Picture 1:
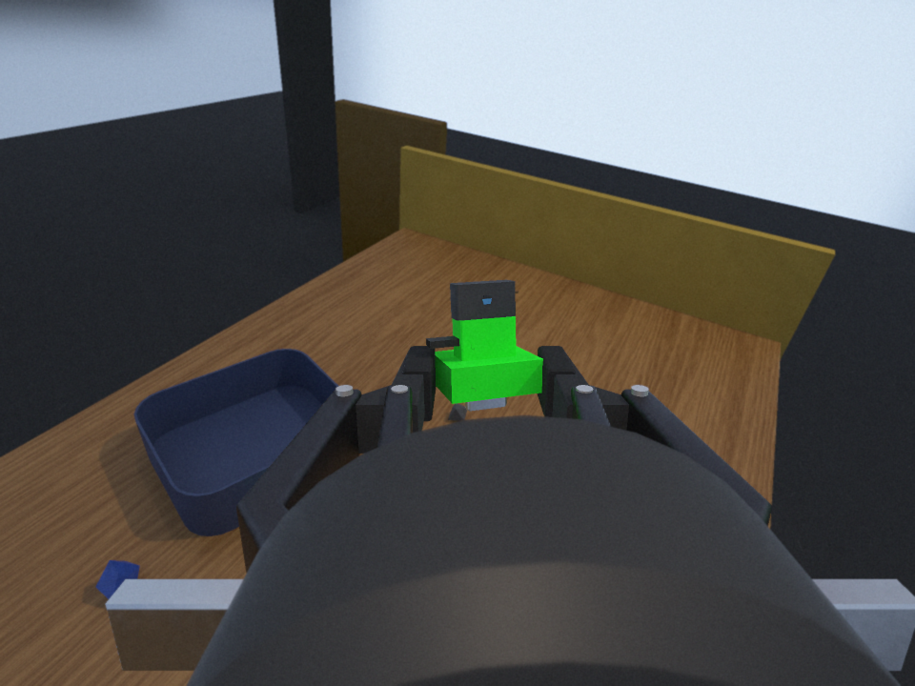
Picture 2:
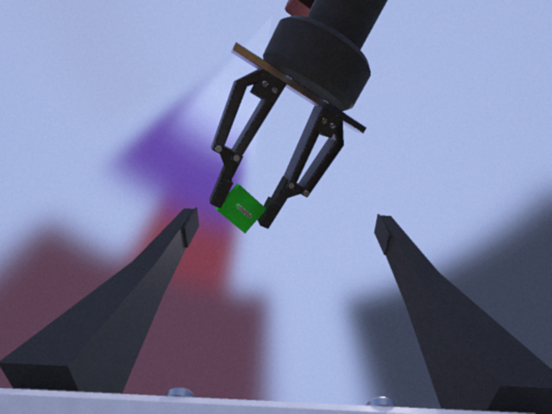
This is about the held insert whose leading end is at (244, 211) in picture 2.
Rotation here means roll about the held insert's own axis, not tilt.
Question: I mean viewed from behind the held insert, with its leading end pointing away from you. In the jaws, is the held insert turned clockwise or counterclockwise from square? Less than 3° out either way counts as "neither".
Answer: counterclockwise
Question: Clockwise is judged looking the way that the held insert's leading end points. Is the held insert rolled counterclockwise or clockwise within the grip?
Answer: counterclockwise
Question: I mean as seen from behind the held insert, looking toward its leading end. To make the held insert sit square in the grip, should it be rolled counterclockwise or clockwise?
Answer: clockwise
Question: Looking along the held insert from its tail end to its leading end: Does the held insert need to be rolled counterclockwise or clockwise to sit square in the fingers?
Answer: clockwise
